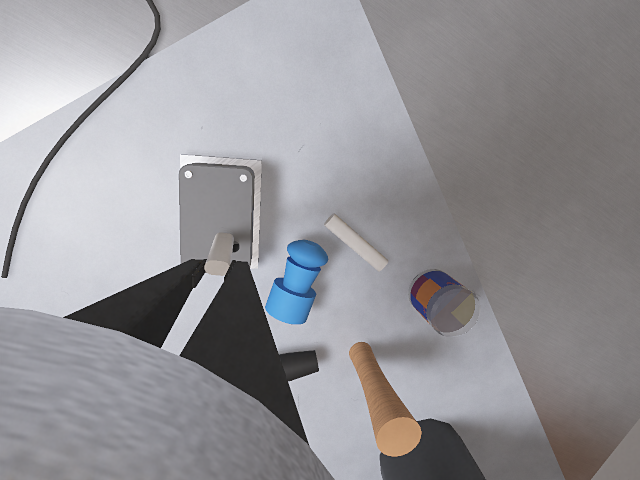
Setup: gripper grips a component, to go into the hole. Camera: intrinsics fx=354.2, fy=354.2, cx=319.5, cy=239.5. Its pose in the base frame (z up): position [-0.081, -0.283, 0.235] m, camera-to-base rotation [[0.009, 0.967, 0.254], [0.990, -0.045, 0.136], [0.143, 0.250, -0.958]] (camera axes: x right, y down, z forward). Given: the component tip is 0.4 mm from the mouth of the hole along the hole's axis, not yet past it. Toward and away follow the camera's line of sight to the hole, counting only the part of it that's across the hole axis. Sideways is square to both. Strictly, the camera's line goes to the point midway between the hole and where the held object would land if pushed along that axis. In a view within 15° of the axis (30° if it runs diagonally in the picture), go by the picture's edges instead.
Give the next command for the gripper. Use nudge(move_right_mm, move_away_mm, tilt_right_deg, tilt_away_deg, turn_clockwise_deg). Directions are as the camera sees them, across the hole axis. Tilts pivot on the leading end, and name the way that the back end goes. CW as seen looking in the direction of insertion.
nudge(4.5, 3.4, -3, 1, -6)
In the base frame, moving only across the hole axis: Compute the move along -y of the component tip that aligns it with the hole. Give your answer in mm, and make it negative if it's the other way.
-2.6
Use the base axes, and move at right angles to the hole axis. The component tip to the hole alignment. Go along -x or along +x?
+x
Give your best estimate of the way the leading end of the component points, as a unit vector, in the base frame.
[0.00, -0.05, -1.00]
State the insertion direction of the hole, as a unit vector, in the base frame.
[0.00, 0.00, -1.00]
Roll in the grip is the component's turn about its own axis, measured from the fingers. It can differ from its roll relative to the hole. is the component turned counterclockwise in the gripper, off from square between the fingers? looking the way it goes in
no
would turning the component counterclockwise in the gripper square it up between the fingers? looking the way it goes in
yes
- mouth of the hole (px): [229, 246]
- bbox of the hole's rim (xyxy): [219, 240, 239, 252]
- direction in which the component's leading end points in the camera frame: [-0.20, -0.25, 0.95]
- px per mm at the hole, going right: 1.8
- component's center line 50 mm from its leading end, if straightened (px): [211, 266]
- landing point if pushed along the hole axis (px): [224, 238]
